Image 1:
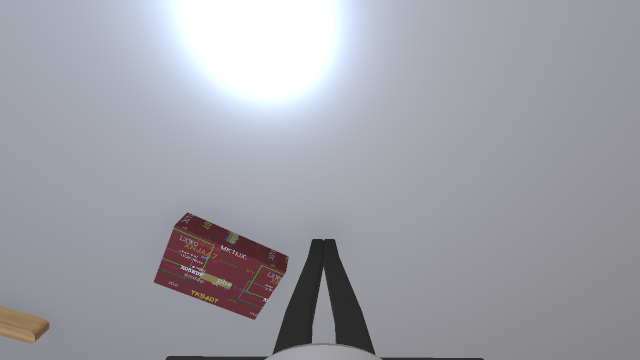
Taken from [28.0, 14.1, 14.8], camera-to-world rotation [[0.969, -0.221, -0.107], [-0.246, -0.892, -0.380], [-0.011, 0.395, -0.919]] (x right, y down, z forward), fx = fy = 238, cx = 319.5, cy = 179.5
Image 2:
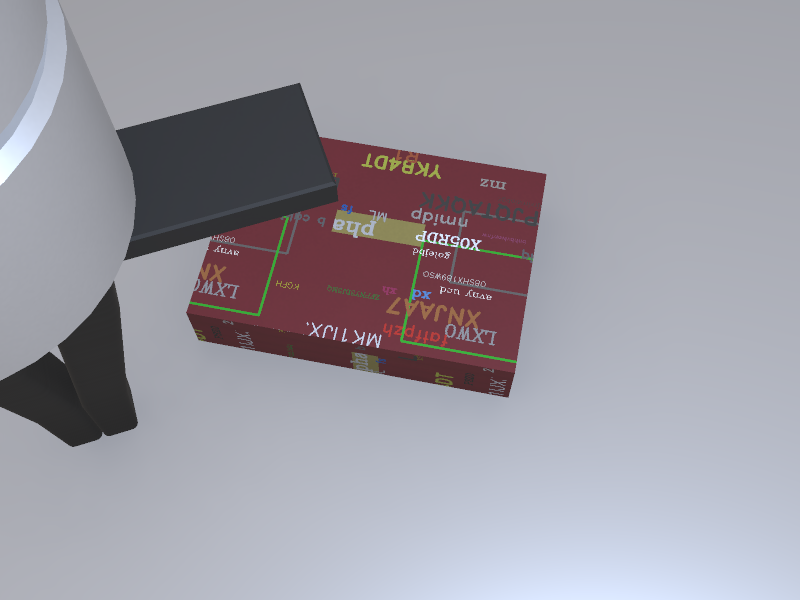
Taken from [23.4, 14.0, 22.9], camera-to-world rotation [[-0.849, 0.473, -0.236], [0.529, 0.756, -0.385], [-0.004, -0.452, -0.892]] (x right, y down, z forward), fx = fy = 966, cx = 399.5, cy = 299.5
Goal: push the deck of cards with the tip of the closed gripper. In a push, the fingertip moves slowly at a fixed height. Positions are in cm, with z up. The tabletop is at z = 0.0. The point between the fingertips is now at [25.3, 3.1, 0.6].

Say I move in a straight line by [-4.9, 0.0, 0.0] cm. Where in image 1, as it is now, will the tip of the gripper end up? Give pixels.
[261, 258]

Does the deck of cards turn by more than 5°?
Yes.
